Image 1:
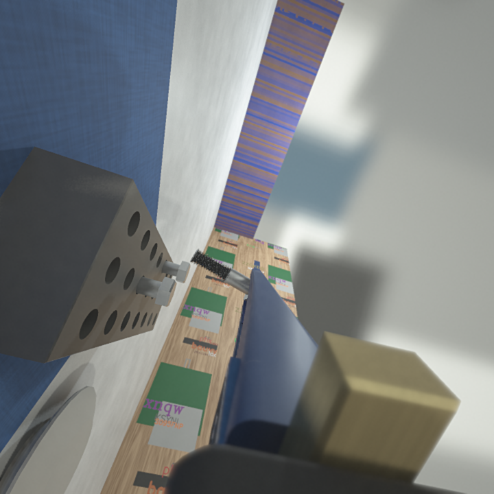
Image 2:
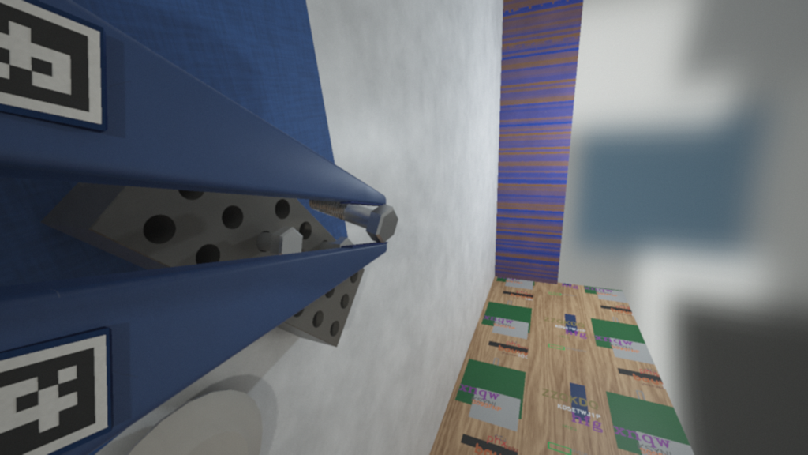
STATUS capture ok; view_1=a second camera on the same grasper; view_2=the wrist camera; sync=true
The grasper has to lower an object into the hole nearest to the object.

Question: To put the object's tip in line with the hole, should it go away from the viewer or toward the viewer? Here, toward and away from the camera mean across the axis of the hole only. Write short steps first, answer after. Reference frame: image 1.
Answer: Image 1: tip at (194, 255), hole at (153, 251)
Image 2: tip at (315, 200), hole at (282, 209)
Let g be the gap along the axis, d the offset away from image 1's camera, and s the offset downward in image 1
s ≈ -4.9 mm
In image 1 it looks 22.1 mm out along the axis: 0.97 g + 0.24 d = 22.1
In image 2 it looks 15.7 mm out along the axis: 0.71 g + 0.66 d - 0.24 s = 15.7
Solving: g = 23.6 mm, d = -3.4 mm
Final answer: away
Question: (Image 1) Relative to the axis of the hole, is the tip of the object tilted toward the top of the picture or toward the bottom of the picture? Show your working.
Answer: Tip at (194, 255)
30 mm back along its center line: (236, 280)
If it were straight, that would be at (241, 269)
The difference has a component of 11.4 px toward the bottom of the picture
At about 1.63 px/mm, that's 11.4 / 1.63 = 7.0 mm
Its tail end leans asin(7.0 / 30) = 13° that way, so its tip points toward the top of the picture
Final answer: up
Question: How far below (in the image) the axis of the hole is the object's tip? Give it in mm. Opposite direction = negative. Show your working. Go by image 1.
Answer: Tip at (194, 255), hole at (153, 251)
Gap along the axis ≈ 23.7 mm
Pushed straight in, it lands at (154, 243)
Its miss has a component of 8.3 px toward the top of the picture
Scale that way ≈ 1.69 px/mm
Offset = 8.3 / 1.69 = 4.9 mm
Final answer: -4.9
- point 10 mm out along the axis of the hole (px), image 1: (170, 256)
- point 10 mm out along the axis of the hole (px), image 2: (296, 210)
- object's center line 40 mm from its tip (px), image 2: (377, 222)
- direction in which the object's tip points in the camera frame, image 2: [-0.85, -0.29, 0.44]
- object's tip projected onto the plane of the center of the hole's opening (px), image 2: (281, 198)
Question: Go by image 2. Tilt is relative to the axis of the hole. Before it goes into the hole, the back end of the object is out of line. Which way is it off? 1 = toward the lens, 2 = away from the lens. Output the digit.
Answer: 1
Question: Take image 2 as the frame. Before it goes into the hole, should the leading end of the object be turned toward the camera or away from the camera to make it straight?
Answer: toward
